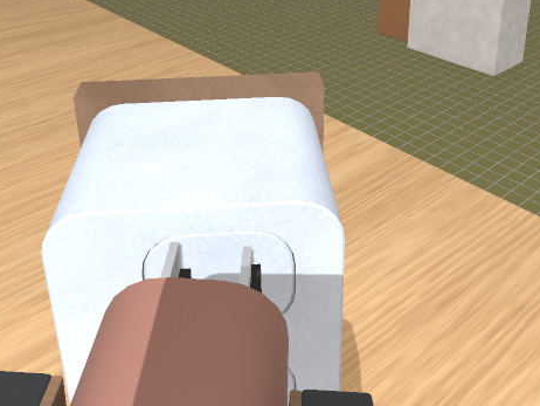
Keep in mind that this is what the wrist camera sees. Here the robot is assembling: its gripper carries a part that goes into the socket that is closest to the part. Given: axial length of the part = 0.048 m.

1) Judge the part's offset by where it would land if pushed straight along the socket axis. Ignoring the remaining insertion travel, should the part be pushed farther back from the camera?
Yes.

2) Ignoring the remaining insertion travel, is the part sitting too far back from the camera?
No.

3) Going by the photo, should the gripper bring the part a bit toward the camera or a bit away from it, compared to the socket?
A bit away from the camera, 7 mm.

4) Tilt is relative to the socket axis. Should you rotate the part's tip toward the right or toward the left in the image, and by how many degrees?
Toward the left, 6°

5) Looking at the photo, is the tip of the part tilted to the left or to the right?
To the right.

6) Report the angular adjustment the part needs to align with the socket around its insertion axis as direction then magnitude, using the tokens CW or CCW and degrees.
CCW 3

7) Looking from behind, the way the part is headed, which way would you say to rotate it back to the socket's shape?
Counterclockwise.

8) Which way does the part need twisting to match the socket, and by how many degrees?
Counterclockwise, 3°

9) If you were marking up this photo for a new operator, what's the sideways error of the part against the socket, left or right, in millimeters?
Left, 2 mm

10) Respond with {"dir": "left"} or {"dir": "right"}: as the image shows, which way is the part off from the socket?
{"dir": "left"}

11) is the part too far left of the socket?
yes
